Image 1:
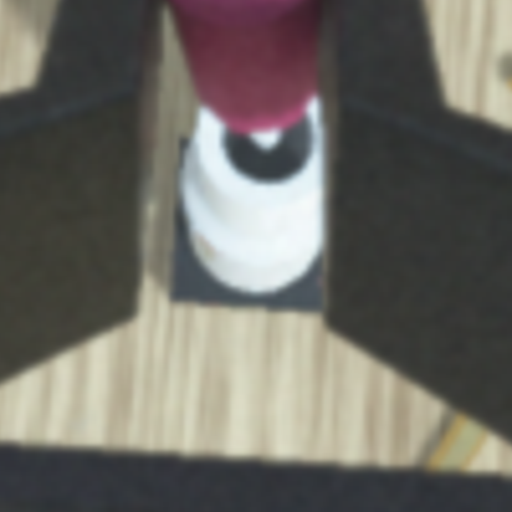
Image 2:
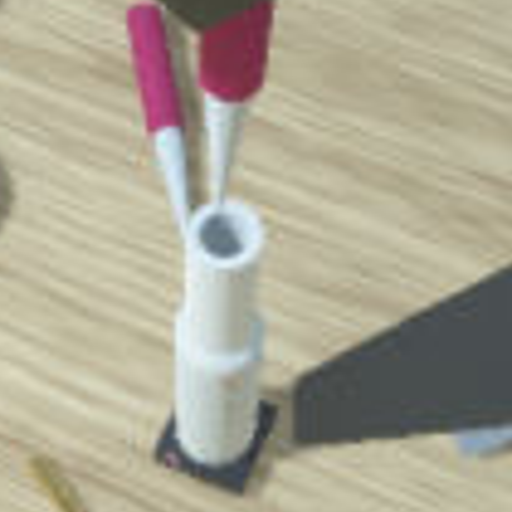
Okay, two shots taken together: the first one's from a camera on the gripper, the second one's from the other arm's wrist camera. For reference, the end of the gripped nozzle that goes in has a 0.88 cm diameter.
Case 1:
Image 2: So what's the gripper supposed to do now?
Move the gripped nozzle 1.2 mm right and 0.8 mm towards the camera. Then slide it straight in.

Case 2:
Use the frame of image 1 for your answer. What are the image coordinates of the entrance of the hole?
[268, 136]

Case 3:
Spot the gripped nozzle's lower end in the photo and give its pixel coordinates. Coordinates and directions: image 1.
[266, 138]

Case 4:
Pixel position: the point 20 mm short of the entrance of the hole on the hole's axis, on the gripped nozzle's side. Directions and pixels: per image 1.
[271, 109]

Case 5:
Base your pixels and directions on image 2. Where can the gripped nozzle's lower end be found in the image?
[218, 206]

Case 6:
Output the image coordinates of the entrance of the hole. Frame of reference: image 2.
[224, 234]

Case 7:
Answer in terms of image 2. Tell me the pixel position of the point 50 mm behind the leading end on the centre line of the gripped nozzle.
[235, 28]

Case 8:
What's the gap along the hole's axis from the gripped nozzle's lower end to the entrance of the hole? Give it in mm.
9.3 mm

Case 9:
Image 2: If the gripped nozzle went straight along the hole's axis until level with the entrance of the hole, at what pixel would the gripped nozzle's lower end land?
[218, 231]

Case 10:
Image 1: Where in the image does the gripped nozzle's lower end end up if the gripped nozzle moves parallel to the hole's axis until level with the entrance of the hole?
[264, 149]

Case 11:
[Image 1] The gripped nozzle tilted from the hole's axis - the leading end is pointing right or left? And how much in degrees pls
Right, 2 degrees

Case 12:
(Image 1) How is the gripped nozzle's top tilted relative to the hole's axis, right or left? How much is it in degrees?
Left, 2 degrees

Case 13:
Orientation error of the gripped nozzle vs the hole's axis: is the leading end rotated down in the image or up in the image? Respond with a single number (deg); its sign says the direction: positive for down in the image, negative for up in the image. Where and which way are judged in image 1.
+1
